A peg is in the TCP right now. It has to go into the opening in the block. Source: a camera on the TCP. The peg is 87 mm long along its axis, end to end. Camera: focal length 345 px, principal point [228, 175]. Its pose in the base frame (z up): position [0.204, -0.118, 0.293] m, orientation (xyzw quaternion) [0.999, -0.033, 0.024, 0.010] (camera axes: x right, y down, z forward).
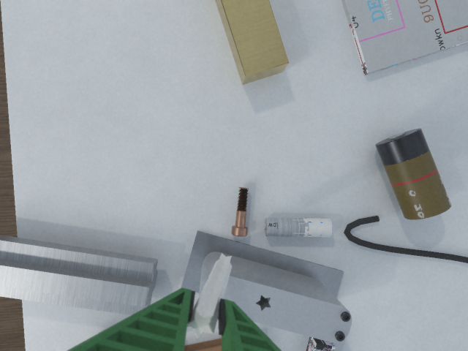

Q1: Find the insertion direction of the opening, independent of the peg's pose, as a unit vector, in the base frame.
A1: [0.00, 0.00, -1.00]
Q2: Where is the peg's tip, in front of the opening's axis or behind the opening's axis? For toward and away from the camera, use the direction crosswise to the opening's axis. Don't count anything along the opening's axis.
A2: in front
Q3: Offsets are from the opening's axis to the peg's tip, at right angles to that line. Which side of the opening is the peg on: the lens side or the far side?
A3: the lens side
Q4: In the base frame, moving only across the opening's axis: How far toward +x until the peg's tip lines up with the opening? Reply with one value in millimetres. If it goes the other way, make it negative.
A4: 23
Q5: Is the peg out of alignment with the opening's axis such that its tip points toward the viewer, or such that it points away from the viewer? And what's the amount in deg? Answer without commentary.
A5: away, 3.5 degrees
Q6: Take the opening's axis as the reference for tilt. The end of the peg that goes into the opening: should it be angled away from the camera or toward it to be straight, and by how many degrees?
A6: Toward the camera, 3.5°
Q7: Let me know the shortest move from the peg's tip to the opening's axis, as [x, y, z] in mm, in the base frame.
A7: [22.8, -31.5, 0.0]
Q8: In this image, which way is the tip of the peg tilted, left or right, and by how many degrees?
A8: Right, 6.6 degrees
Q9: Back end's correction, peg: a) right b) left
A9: a
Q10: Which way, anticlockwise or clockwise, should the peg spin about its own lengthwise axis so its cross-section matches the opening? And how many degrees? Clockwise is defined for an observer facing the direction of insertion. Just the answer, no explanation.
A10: anticlockwise, 0.1 degrees
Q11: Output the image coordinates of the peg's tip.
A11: [224, 261]
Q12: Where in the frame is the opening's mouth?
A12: [263, 302]
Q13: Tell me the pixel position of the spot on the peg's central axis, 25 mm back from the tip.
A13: [220, 272]
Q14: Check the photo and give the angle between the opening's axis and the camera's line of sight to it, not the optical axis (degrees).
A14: 22.9 degrees
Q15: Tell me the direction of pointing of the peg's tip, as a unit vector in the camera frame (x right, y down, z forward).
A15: [0.08, 0.01, 1.00]
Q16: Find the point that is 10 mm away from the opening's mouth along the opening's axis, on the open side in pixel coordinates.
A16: [266, 309]
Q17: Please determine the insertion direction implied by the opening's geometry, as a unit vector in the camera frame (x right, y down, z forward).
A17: [-0.05, -0.02, 1.00]
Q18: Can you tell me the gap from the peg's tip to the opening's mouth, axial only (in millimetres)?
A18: 13 mm
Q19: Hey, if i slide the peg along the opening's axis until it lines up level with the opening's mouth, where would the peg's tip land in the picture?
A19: [224, 255]
